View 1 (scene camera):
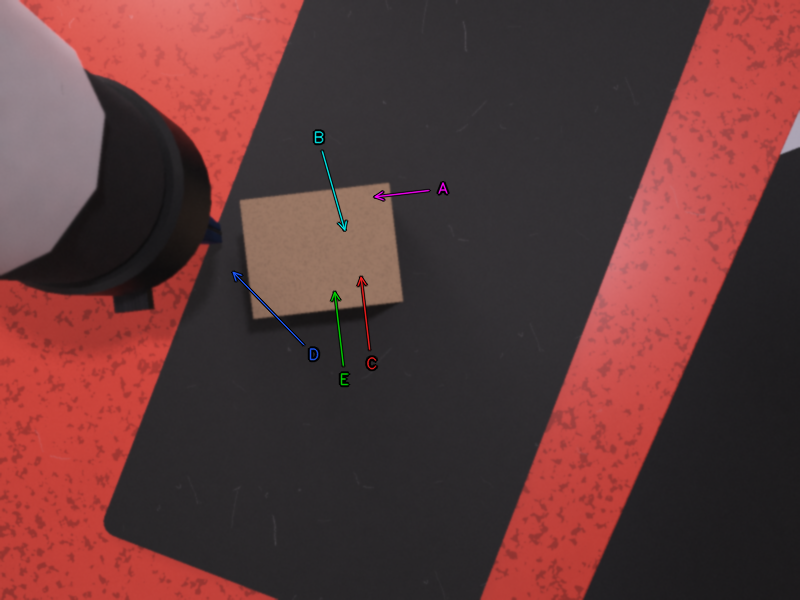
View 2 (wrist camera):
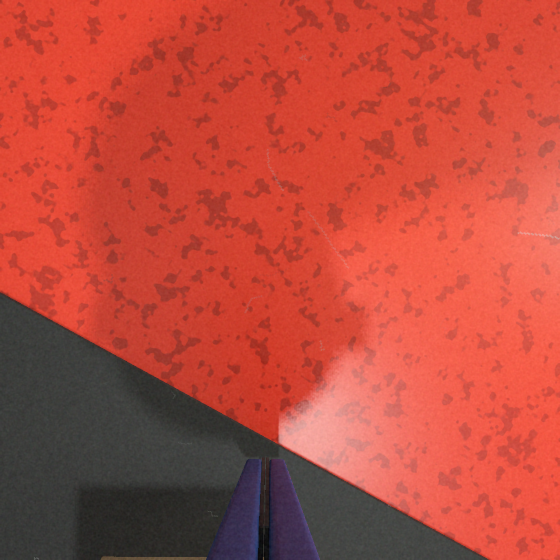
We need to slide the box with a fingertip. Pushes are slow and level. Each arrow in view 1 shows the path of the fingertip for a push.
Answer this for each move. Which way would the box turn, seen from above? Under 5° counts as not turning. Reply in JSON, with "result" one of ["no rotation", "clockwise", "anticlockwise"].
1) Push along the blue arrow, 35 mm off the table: {"result": "clockwise"}
